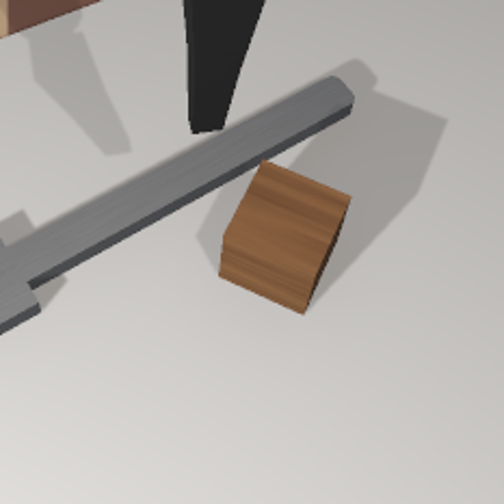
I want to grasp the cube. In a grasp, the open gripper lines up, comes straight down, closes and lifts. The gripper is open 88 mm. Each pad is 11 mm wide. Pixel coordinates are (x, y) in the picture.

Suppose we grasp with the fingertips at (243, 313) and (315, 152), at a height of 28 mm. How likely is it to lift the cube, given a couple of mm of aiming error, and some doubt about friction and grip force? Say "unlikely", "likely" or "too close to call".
likely
